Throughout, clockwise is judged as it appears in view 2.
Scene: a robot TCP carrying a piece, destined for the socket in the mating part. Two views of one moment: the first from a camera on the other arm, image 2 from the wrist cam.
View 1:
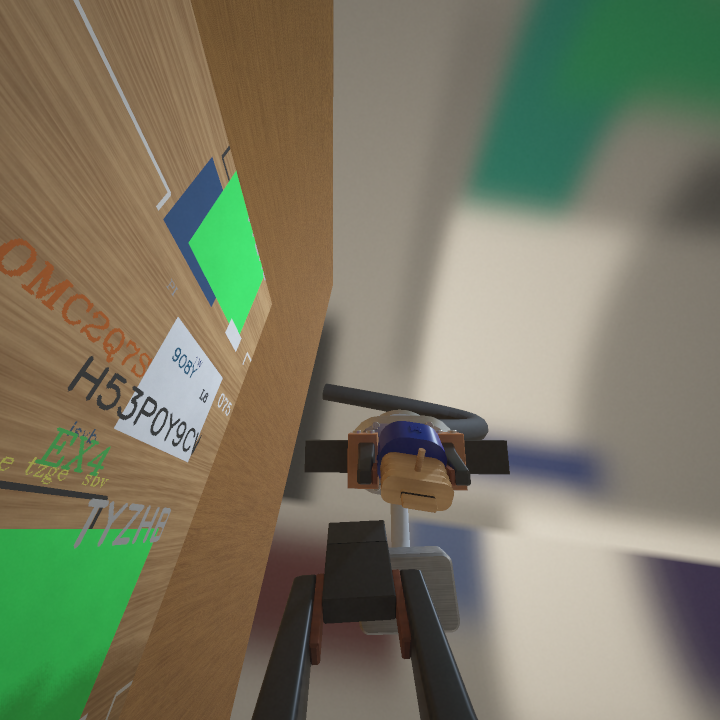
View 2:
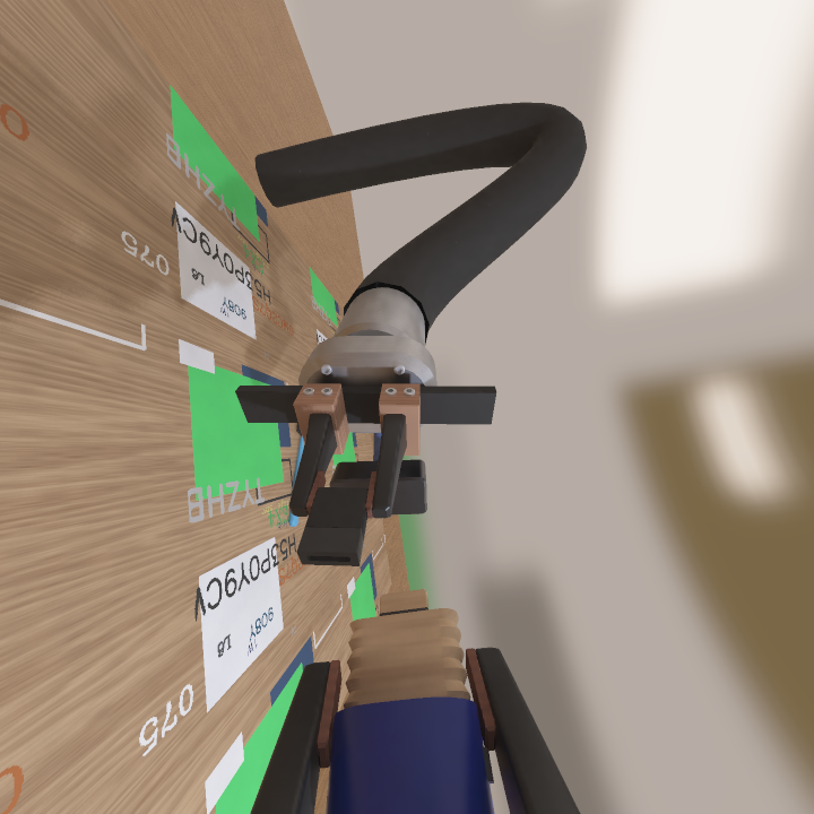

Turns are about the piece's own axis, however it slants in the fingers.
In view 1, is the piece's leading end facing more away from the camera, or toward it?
Toward

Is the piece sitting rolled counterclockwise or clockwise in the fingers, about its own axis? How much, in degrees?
Counterclockwise, 10°

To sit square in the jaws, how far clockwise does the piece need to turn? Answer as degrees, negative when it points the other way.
10
